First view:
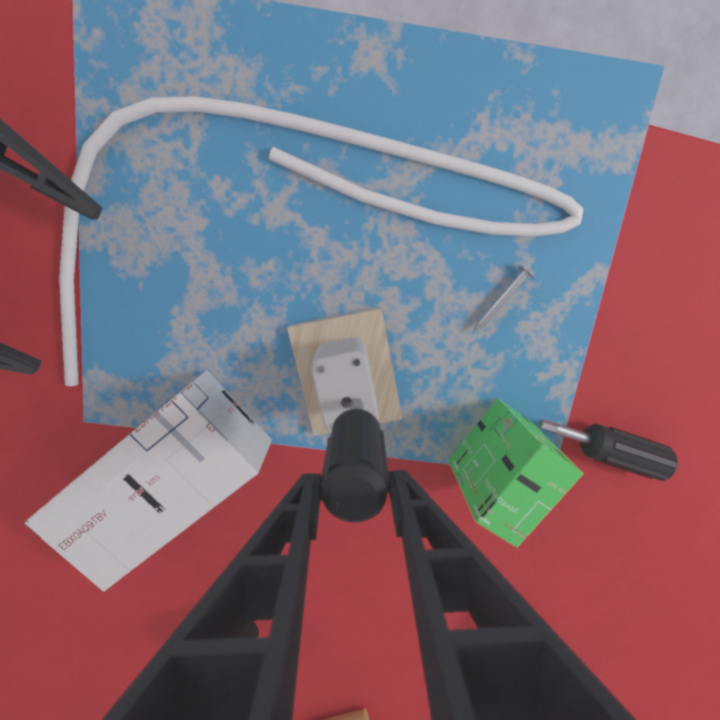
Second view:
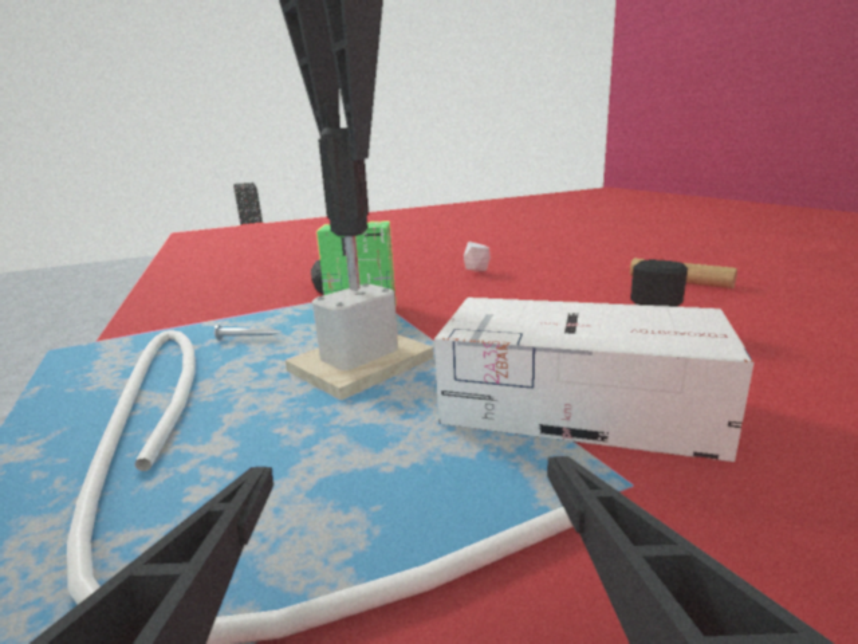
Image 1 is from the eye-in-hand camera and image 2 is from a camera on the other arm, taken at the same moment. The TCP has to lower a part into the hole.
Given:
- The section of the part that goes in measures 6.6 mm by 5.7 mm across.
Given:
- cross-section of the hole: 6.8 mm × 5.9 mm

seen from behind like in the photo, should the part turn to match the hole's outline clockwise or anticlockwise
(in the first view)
anticlockwise
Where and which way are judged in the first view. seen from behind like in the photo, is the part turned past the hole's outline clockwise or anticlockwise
clockwise
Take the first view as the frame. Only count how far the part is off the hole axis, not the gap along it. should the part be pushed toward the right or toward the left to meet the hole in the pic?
toward the left
